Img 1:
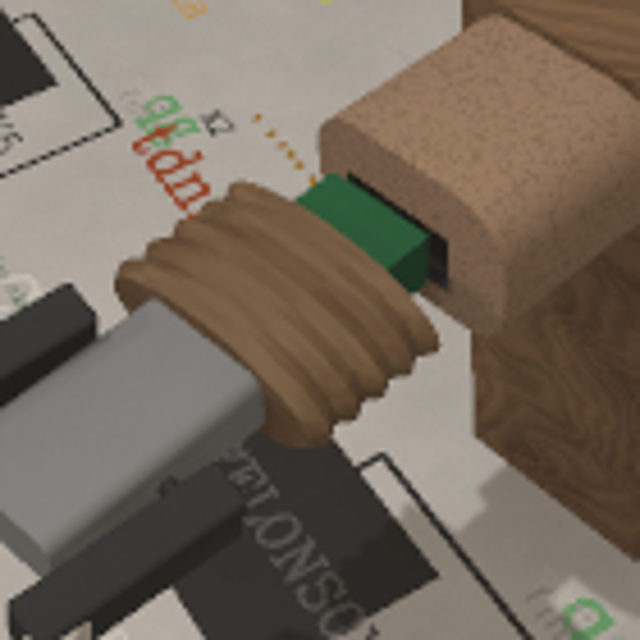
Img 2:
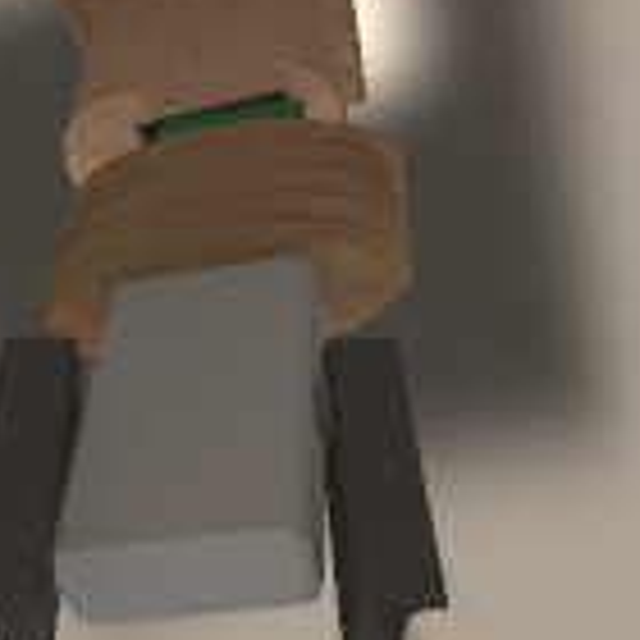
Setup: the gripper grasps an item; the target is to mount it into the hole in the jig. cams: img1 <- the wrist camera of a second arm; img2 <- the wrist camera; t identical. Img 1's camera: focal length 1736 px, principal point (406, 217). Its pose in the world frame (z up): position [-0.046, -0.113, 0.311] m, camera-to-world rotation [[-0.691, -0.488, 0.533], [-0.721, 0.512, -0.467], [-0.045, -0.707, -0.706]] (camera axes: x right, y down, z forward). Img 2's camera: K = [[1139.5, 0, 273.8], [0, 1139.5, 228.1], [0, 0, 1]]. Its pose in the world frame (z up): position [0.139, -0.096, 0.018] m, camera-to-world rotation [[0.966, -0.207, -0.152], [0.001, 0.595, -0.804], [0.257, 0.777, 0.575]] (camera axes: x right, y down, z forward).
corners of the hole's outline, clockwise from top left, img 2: (140, 127), (281, 94), (300, 156), (163, 187)
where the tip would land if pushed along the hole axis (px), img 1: (385, 223)
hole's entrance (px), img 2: (221, 142)
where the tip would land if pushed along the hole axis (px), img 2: (240, 136)
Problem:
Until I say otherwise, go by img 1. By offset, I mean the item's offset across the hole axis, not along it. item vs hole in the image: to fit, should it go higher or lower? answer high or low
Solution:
low
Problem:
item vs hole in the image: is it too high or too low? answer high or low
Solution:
high
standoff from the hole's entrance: 1 mm
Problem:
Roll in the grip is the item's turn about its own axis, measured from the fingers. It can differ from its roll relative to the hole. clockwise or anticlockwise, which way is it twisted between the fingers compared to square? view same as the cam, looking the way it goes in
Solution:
anticlockwise
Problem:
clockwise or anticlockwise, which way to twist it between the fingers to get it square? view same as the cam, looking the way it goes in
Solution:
clockwise
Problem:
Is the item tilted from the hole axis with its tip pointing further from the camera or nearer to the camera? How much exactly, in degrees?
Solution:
further, 1 deg
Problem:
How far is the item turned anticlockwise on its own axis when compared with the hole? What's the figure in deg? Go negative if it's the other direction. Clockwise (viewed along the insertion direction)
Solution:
-2
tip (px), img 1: (382, 225)
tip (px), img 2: (240, 139)
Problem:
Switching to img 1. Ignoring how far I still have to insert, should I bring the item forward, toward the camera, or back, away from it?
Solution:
I should bring it forward.
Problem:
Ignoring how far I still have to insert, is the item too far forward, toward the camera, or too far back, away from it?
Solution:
It's too far back.
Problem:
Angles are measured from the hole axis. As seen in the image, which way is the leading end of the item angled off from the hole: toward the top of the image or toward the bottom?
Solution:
top
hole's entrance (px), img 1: (398, 231)
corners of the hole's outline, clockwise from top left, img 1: (350, 174), (444, 241), (446, 289), (354, 223)
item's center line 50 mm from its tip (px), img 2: (211, 367)
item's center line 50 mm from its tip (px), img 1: (153, 402)
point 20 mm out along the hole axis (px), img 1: (307, 296)
